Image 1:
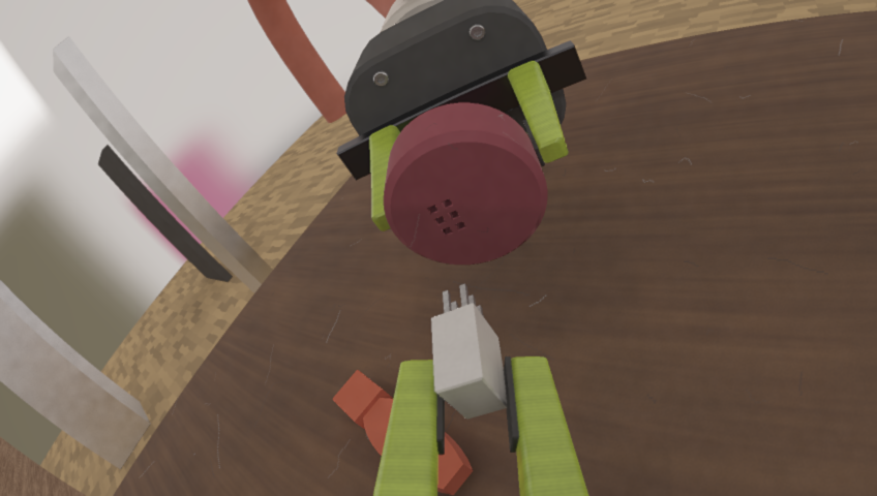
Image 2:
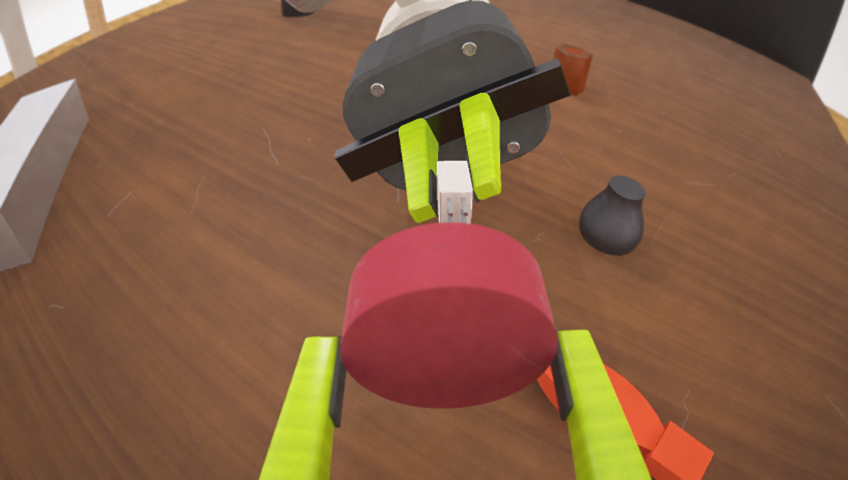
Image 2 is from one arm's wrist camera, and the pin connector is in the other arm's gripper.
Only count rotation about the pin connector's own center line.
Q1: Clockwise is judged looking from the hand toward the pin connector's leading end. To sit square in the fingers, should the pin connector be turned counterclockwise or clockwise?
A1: clockwise

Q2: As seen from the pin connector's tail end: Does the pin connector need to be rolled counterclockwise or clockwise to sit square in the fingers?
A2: clockwise

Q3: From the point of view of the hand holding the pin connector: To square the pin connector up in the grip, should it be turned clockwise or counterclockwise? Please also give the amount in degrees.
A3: 25° clockwise

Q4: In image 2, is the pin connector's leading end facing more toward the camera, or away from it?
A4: toward

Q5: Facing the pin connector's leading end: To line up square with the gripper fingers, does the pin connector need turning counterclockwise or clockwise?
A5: counterclockwise

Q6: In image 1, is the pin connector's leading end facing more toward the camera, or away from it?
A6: away
